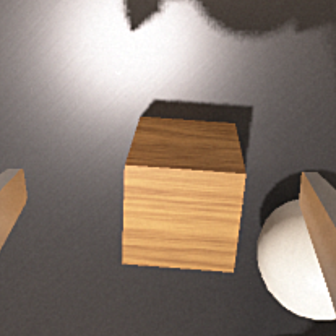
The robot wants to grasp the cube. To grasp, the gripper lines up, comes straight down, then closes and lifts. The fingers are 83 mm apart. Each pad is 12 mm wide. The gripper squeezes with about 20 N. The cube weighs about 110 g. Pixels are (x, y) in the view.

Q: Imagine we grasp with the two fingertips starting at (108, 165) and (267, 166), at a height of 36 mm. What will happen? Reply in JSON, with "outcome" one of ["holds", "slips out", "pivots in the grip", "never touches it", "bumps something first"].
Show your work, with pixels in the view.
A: Way in: clear.
The fingers overlap it by 21 mm from their tips.
Width at the pads: 57 mm
Once gripped, the pads press on it head-on.
Weight: about 110 g
Center of mass: (182, 188), 18 mm horizontally from the middle of where it's gripped
The pads can hold that.
Answer: {"outcome": "holds"}
